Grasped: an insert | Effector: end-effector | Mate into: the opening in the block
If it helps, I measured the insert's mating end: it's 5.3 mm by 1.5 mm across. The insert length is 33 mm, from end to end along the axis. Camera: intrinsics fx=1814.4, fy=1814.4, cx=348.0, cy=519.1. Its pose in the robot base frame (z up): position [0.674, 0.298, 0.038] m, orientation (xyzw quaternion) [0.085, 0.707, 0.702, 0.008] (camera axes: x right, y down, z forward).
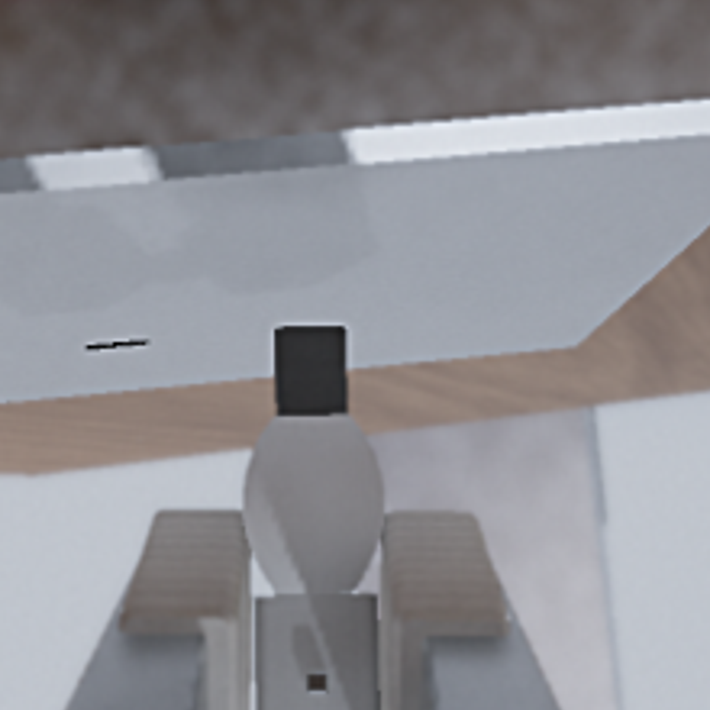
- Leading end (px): (310, 328)
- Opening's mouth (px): (117, 345)
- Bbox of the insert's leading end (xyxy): [274, 325, 346, 330]
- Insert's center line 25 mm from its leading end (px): (316, 674)
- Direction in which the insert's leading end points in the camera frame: [-0.02, -0.99, 0.10]
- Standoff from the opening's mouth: 7 mm
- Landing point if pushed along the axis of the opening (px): (299, 233)
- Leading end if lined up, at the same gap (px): (125, 421)

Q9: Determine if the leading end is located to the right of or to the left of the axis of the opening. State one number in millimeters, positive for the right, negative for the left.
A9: 16

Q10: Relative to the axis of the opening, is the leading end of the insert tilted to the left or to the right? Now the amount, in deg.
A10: Right, 5.5 degrees

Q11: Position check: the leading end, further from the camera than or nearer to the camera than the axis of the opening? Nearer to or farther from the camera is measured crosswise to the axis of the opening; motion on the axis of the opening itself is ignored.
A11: Nearer

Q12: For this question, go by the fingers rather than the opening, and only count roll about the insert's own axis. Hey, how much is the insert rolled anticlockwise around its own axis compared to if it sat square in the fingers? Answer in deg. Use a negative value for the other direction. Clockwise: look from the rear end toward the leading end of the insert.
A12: -0.1

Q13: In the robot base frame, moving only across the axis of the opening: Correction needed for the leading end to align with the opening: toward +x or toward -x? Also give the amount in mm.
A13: +x, 22 mm

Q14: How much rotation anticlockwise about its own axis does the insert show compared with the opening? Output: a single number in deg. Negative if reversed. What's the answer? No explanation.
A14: 4.5

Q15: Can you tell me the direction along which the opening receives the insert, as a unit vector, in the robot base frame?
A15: [0.02, 0.08, -1.00]

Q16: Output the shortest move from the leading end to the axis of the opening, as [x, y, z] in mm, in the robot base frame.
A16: [21.7, 29.3, 2.7]

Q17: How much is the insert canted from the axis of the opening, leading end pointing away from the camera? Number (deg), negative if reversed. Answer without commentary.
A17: 0.0
